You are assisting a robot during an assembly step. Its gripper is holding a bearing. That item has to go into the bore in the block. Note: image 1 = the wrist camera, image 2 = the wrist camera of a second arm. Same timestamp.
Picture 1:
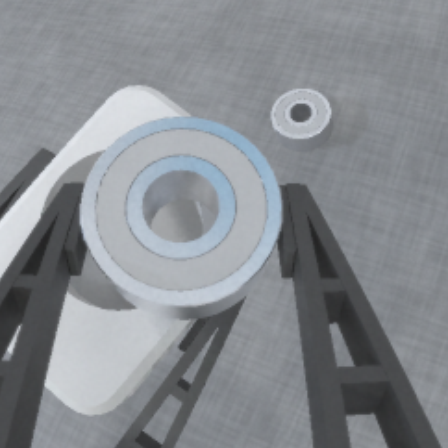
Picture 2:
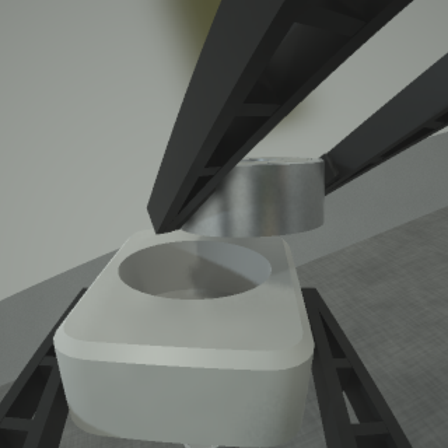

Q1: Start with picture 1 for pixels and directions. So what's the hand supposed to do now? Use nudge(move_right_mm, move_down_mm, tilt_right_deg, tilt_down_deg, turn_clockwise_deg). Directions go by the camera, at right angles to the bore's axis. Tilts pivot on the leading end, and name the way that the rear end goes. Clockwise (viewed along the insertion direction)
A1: nudge(-14.8, -2.8, 0, 7, 0)
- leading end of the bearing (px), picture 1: [184, 231]
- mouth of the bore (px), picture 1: [119, 226]
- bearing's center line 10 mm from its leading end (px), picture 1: [181, 214]
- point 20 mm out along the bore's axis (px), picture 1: [102, 205]
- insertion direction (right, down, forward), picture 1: [0.01, 0.22, 0.97]
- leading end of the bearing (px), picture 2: [251, 221]
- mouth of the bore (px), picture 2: [194, 265]
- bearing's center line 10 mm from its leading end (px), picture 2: [249, 180]
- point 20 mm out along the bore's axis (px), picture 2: [194, 183]
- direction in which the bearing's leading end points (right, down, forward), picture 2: [0.05, 0.94, 0.35]
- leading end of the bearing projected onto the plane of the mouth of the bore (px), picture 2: [249, 256]
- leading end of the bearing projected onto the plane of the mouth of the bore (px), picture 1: [186, 239]
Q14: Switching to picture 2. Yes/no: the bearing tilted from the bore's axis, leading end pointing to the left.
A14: no
